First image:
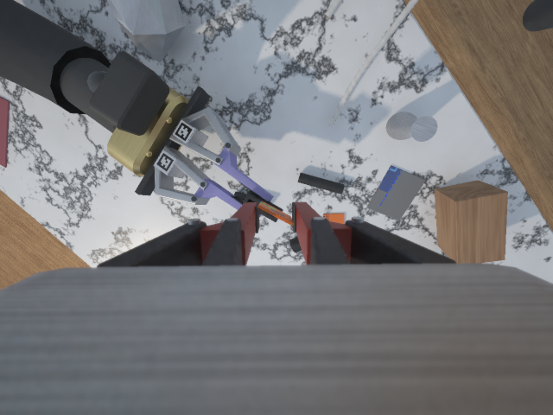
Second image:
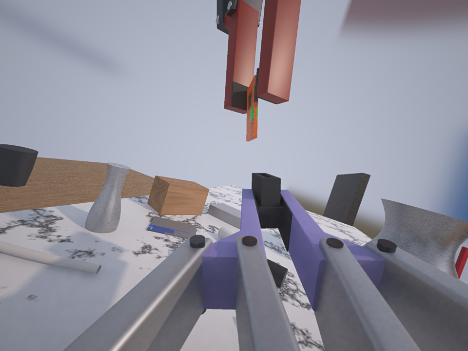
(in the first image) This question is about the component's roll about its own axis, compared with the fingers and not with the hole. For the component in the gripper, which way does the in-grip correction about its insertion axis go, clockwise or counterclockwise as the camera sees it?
counterclockwise
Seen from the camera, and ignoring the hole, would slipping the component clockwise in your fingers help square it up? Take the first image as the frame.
No
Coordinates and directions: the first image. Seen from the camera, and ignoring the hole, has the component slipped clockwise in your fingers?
Yes
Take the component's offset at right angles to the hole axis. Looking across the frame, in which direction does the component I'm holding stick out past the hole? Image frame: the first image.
To the right.
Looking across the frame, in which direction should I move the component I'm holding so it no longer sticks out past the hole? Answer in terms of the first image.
To the left.
